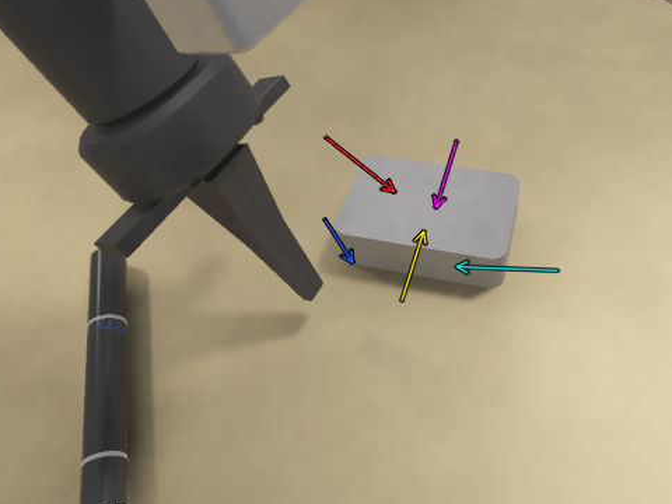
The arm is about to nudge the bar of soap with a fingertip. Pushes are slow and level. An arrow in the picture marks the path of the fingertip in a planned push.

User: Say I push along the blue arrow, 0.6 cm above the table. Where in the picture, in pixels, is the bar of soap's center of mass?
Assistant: (430, 218)

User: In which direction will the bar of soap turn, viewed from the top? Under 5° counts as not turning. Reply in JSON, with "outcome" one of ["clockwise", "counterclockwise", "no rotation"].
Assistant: {"outcome": "counterclockwise"}
